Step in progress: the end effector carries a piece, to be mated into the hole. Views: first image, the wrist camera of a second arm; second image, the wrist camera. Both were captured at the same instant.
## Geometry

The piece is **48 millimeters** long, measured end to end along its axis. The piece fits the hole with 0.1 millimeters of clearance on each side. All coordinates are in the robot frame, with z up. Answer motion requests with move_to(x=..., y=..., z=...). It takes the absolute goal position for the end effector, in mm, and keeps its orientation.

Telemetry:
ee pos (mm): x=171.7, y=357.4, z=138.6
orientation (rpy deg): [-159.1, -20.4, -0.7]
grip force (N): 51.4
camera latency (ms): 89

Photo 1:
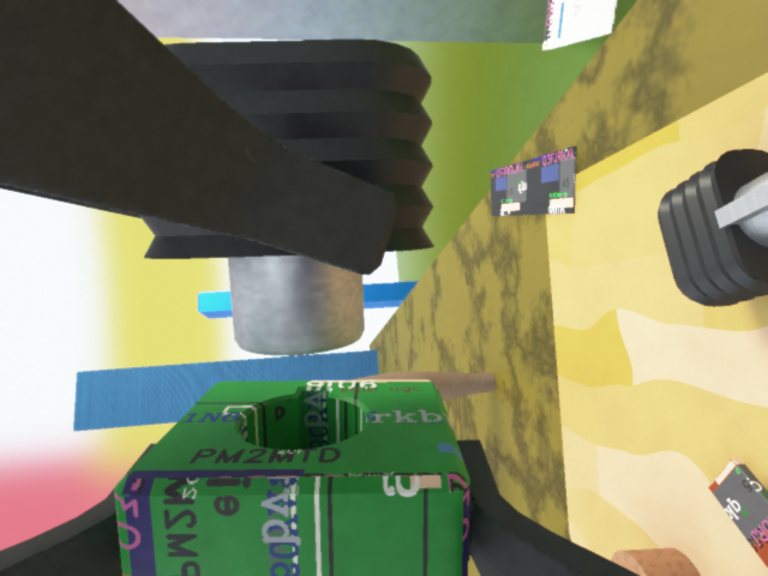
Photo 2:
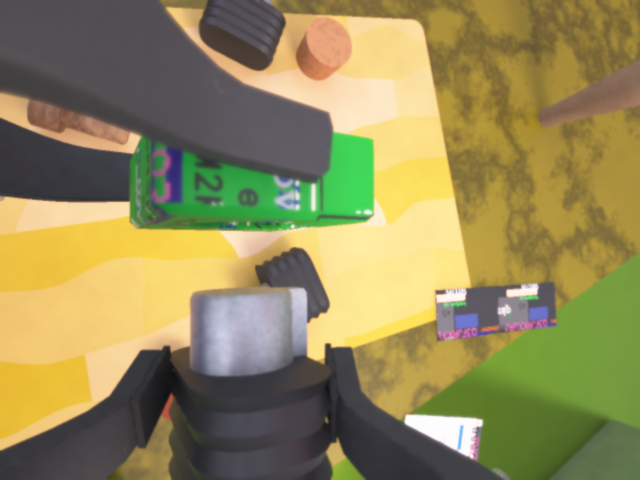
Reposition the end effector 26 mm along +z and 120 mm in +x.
move_to(x=291.7, y=357.4, z=164.6)
